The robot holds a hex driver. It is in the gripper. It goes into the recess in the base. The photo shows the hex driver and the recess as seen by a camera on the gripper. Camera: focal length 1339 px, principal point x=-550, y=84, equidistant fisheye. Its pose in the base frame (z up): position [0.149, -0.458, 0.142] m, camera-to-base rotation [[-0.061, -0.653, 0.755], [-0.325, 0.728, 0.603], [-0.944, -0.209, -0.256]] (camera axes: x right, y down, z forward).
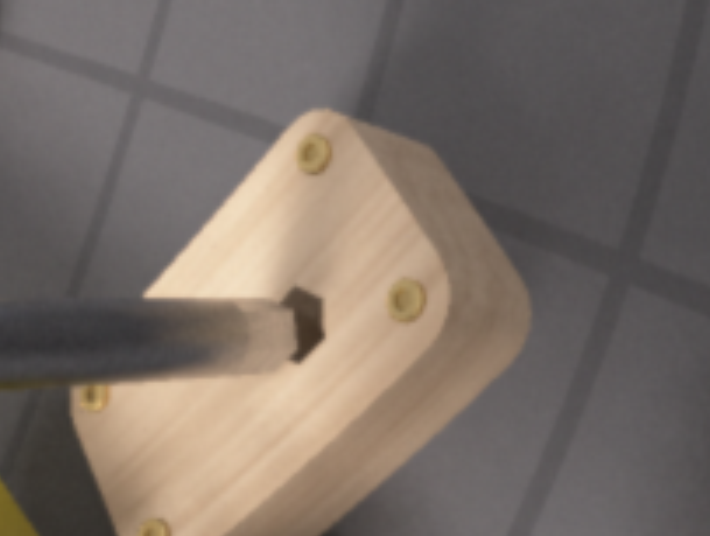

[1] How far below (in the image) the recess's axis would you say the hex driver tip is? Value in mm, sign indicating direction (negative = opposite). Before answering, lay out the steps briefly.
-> Leading end at x=272, y=334, recess at x=296, y=325
Gap along the axis ≈ 2.3 mm
Pushed straight in, it lands at x=284, y=336
Its miss has a component of 13.7 px toward the bottom of the picture
Scale that way ≈ 9.24 px/mm
Offset = 13.7 / 9.24 = 1.5 mm
=> 1.5
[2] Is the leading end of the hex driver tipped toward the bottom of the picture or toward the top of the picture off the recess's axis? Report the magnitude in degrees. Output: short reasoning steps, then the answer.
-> Leading end at x=272, y=334
30 mm back along its center line: x=93, y=341
If it were straight, that would be at x=84, y=302
The difference has a component of 36.8 px toward the bottom of the picture
At about 10.61 px/mm, that's 36.8 / 10.61 = 3.5 mm
Its back end leans asin(3.5 / 30) = 7° that way, so its leading end points toward the top of the picture
=> Up, 7°
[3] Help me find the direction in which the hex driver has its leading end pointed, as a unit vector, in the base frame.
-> [0.13, -0.04, -0.99]
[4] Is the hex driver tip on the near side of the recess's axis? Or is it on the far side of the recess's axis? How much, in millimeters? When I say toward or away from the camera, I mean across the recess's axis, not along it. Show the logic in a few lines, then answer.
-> Leading end at x=272, y=334, recess at x=296, y=325
Gap along the axis ≈ 2.3 mm
Pushed straight in, it lands at x=284, y=336
Its miss has a component of 10.4 px to the far side
Scale that way ≈ 6.79 px/mm
Offset = 10.4 / 6.79 = 1.5 mm
=> Far side, 1.5 mm
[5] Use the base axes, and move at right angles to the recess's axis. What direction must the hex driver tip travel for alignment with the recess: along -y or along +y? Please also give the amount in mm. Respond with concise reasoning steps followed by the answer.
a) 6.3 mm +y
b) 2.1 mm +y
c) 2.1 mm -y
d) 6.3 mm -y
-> Move toward the bottom of the picture ≈ -1.5 mm, along [-0.68, 0.74, 0.00]
Move to the far side ≈ -1.5 mm, along [0.74, 0.68, 0.00]
y: -1.5 × 0.74 + -1.5 × 0.68 = -2.1 mm
=> c
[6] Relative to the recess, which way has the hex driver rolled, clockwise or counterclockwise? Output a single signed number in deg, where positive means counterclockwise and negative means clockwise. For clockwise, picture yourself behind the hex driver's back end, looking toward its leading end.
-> 0
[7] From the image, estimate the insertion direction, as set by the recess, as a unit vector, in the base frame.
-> [0.00, 0.00, -1.00]
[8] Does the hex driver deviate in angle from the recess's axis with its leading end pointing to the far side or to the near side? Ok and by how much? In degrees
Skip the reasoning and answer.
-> Far side, 4°
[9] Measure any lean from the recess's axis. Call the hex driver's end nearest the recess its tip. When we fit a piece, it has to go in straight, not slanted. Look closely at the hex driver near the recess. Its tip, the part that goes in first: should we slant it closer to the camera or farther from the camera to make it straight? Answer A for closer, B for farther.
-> A
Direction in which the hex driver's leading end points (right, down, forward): [0.94, 0.09, 0.32]
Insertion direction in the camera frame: [0.94, 0.21, 0.26]
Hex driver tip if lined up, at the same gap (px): x=284, y=323
